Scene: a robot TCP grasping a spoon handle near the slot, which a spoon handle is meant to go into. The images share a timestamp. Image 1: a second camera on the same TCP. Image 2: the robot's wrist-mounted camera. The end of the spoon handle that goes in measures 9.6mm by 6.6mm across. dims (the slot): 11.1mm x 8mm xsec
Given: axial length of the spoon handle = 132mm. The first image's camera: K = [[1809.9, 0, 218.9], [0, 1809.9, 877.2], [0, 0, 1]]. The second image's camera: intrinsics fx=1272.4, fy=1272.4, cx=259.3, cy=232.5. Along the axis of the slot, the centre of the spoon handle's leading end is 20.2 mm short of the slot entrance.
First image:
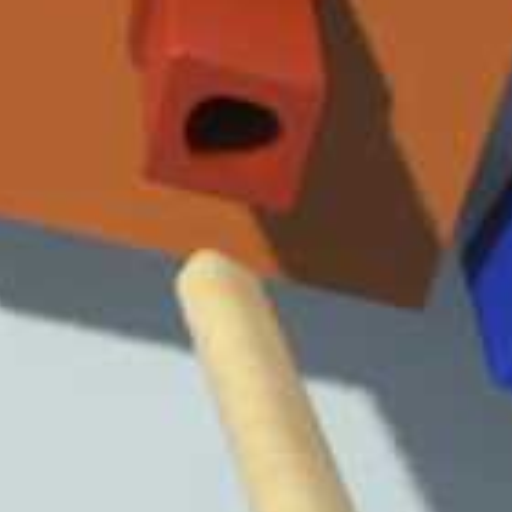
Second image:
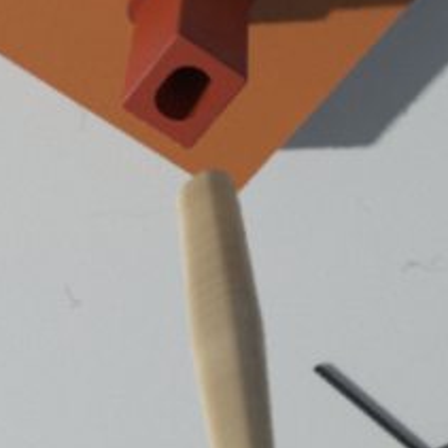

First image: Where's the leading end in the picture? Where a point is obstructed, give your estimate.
x=213, y=272

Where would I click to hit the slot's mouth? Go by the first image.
x=233, y=135

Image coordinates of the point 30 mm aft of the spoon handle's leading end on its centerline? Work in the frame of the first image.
x=274, y=434

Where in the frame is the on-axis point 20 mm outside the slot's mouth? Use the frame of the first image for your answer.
x=239, y=217

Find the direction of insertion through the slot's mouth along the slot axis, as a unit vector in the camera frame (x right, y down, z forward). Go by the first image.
[-0.02, -0.70, 0.71]

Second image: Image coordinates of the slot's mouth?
x=183, y=93

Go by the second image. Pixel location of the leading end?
x=205, y=182

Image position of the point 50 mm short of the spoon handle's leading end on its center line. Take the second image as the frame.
x=230, y=357

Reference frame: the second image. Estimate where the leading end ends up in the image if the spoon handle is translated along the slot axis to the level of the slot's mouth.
x=209, y=117

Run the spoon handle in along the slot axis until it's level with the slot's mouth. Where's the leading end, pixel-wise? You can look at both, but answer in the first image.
x=210, y=186

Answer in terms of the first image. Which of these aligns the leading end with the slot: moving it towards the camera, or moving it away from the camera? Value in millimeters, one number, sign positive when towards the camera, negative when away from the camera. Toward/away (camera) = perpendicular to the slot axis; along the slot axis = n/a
5

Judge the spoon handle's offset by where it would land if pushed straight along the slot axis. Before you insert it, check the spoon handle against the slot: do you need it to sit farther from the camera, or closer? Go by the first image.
Closer

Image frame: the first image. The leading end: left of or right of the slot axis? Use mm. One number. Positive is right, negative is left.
-3

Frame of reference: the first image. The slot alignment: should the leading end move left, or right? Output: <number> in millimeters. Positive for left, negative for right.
-3

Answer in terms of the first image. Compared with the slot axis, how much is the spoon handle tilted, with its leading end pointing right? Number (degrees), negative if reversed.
-9

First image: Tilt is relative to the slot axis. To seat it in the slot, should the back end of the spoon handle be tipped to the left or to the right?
left

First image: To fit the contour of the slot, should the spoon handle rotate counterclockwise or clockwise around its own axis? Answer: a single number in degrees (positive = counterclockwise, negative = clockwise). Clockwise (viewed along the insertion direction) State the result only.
21

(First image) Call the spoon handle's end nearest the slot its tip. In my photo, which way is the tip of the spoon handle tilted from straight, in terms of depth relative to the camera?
Toward the camera

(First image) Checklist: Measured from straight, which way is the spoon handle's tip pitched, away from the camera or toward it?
The tip is pitched 3° toward the camera.
